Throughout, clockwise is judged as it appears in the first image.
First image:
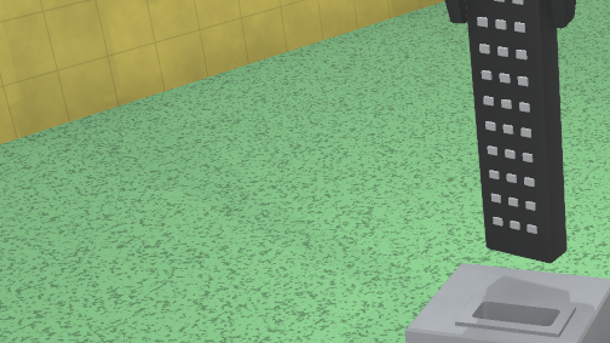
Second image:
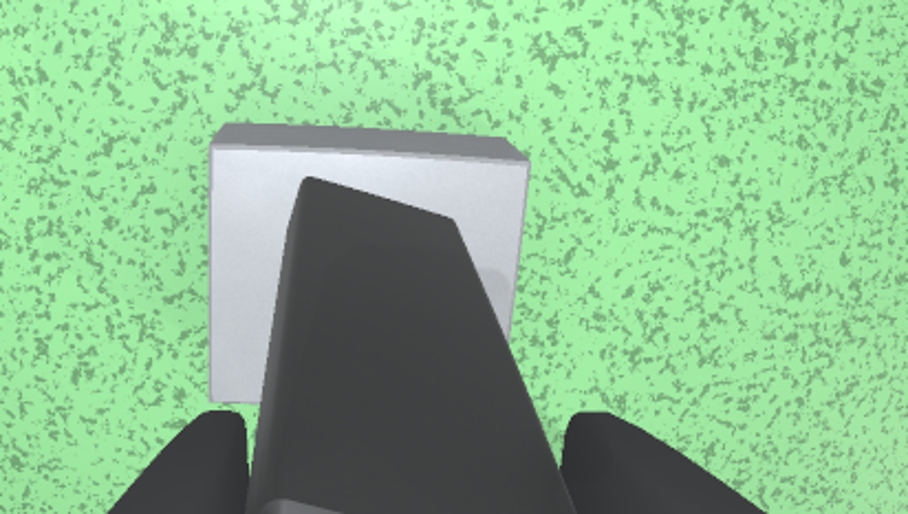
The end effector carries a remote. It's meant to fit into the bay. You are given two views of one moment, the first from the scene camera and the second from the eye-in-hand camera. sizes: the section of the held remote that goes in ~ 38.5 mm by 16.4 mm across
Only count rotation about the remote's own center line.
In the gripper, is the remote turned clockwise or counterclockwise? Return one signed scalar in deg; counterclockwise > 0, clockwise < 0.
-17

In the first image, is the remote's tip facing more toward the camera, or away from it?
away
